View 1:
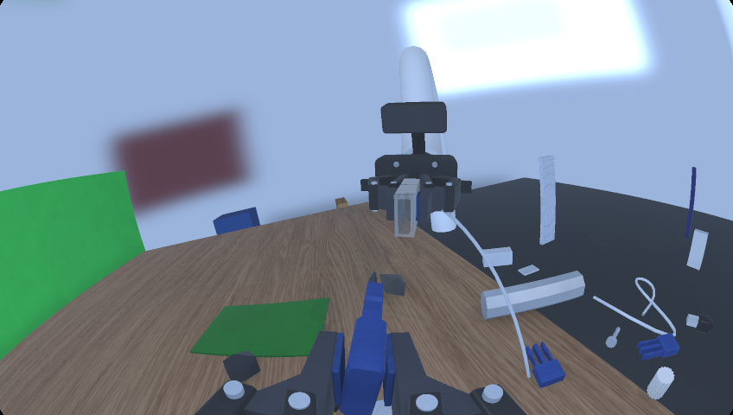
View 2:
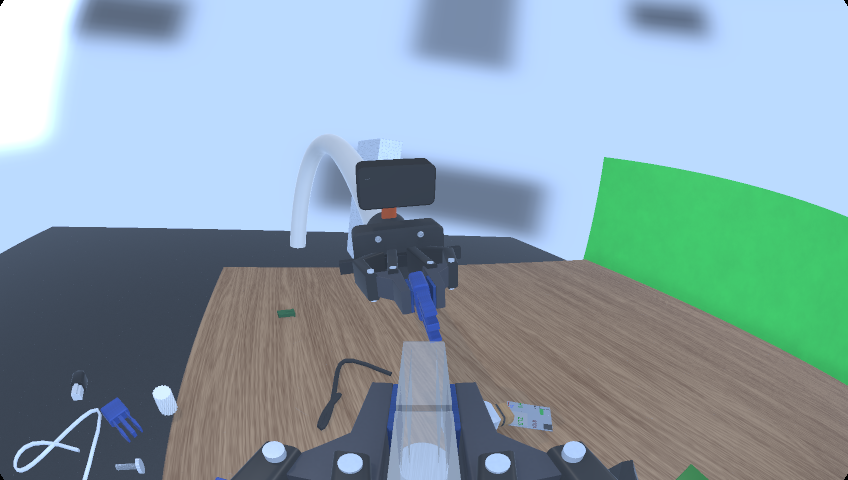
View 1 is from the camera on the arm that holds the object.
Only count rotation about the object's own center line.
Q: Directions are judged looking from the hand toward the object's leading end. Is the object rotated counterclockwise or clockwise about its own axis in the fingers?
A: Clockwise
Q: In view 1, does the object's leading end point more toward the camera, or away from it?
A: Away
